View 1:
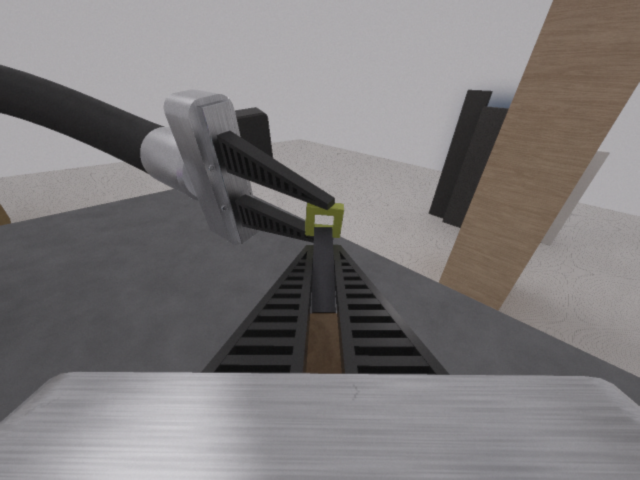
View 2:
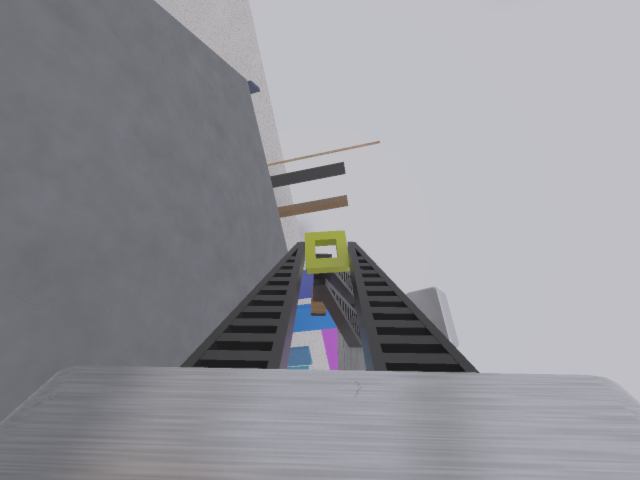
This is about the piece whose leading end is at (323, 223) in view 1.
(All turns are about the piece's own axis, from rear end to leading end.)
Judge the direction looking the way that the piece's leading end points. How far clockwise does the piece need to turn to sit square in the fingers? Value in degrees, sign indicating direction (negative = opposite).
4
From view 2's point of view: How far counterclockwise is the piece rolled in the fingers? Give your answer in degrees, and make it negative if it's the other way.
4
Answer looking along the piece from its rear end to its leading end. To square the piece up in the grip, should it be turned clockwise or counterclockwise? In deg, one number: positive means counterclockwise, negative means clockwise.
-4
